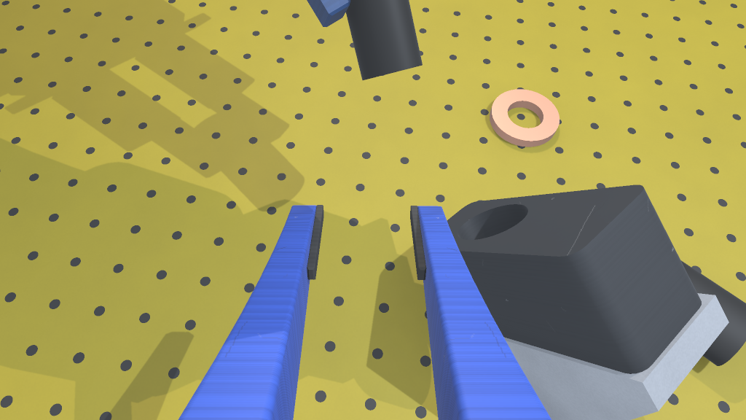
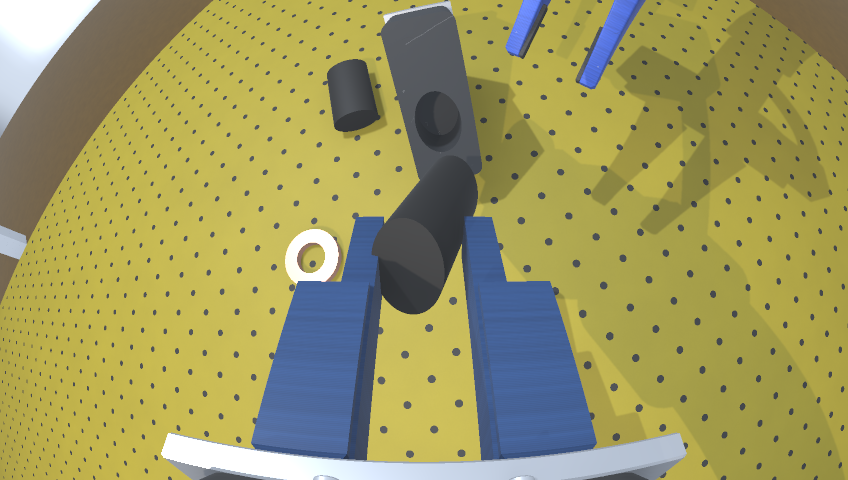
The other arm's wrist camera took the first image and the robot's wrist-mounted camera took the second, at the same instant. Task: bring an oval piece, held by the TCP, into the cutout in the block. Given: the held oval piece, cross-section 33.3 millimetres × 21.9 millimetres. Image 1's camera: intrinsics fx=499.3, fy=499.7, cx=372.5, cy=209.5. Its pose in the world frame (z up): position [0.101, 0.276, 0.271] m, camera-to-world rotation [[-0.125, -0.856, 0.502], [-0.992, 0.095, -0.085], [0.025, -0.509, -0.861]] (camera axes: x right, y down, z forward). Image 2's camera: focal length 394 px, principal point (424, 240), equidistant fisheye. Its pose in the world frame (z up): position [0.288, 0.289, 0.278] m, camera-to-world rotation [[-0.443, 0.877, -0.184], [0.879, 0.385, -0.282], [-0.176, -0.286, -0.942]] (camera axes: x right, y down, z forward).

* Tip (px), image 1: (391, 73)
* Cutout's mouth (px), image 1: (490, 221)
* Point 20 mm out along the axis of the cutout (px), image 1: (466, 179)
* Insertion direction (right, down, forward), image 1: [0.53, 0.83, 0.18]
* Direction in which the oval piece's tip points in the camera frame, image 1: [0.24, 0.94, 0.25]
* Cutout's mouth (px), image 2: (438, 122)
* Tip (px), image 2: (450, 195)
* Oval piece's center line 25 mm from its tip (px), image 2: (433, 223)
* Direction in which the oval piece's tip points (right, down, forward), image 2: [0.29, -0.49, 0.82]
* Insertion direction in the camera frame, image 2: [0.00, -0.61, 0.79]
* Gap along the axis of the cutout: 69 mm
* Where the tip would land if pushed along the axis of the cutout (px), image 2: (443, 129)
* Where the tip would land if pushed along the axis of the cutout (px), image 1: (480, 224)
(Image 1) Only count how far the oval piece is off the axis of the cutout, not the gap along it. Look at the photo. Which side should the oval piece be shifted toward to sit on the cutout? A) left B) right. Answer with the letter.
B
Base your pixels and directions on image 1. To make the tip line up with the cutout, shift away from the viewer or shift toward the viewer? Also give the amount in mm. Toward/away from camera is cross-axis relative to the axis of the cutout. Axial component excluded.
3 mm toward
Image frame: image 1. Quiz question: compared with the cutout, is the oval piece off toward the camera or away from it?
Away from it
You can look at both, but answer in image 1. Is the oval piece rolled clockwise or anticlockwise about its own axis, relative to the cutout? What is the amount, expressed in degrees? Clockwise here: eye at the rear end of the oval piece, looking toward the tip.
12° clockwise
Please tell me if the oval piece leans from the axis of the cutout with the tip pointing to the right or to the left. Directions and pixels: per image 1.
Left
